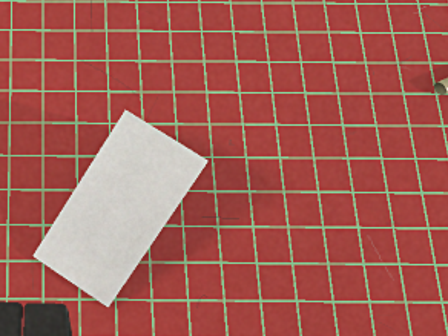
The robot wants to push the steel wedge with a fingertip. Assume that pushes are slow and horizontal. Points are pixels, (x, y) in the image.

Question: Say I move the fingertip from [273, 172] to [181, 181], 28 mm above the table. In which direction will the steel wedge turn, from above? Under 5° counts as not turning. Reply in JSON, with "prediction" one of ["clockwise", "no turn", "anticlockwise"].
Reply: {"prediction": "anticlockwise"}
